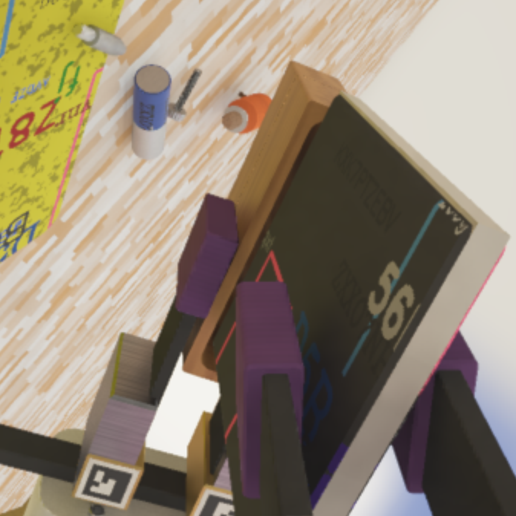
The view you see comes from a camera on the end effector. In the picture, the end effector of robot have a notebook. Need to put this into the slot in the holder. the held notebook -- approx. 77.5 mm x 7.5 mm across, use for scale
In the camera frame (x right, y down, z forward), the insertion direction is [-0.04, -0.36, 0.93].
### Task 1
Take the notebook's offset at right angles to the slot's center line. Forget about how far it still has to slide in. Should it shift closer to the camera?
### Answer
No

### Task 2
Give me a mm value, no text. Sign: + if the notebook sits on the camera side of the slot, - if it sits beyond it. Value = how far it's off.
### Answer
8.4

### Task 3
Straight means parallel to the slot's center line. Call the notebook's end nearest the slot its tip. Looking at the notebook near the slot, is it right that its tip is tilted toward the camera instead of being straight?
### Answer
No

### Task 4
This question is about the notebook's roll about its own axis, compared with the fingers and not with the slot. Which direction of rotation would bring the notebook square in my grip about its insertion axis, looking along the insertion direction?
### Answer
Counterclockwise

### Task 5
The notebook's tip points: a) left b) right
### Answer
a

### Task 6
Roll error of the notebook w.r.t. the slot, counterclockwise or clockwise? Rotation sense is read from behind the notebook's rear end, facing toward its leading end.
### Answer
Clockwise

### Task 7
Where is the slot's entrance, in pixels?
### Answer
(269, 255)

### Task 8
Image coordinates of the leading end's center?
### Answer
(283, 228)

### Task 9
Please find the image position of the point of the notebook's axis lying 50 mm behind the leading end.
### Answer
(322, 329)

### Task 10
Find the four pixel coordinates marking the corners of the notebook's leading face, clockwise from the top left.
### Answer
(338, 93), (358, 102), (232, 351), (213, 344)

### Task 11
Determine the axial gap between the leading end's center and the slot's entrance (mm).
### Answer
3.1 mm

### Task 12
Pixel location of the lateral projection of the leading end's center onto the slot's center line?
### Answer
(270, 260)

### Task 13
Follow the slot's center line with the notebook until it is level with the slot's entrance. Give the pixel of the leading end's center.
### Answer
(281, 223)
